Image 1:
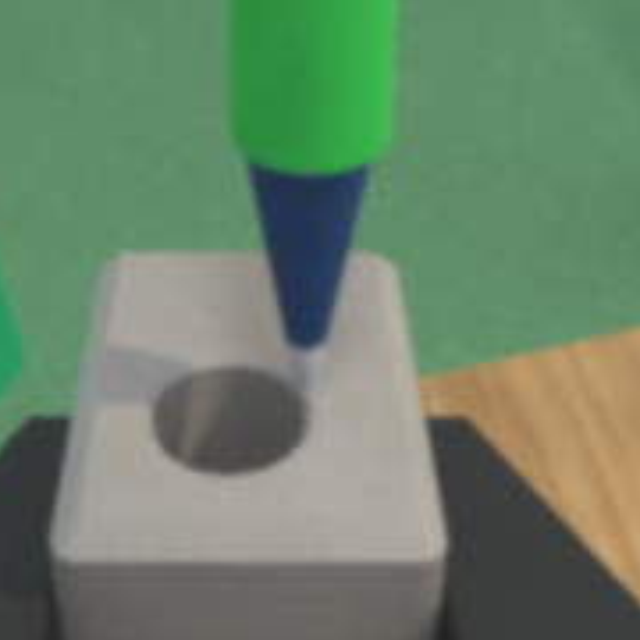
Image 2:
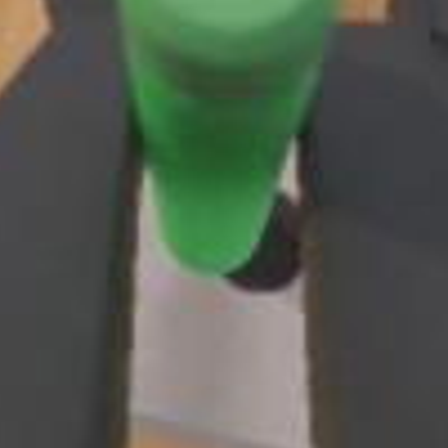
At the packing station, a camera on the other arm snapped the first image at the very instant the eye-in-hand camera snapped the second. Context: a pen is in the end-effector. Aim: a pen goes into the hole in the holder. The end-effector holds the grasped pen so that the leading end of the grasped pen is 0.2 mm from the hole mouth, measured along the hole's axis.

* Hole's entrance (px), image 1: [228, 411]
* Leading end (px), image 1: [305, 395]
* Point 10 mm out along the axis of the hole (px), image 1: [227, 282]
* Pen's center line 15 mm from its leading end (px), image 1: [307, 199]
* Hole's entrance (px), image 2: [260, 238]
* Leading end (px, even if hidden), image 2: [209, 241]
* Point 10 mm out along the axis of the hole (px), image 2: [262, 229]
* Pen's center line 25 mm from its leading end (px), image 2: [211, 210]
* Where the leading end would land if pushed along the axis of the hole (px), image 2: [209, 241]
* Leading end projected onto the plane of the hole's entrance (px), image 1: [304, 397]

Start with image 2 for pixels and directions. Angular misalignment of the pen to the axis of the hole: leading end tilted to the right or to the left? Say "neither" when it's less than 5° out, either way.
neither

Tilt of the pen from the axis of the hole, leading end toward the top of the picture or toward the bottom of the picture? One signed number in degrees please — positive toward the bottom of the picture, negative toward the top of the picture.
+0.8
